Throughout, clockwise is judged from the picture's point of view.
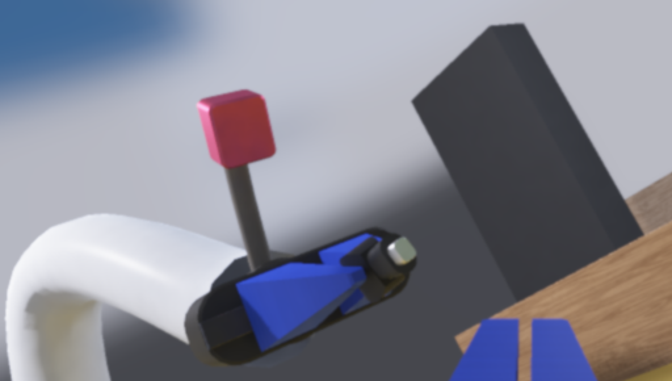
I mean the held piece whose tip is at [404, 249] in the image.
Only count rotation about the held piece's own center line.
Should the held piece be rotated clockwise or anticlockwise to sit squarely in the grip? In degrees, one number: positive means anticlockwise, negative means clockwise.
-15

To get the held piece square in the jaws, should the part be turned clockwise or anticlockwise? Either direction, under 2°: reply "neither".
clockwise

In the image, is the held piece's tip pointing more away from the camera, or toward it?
toward
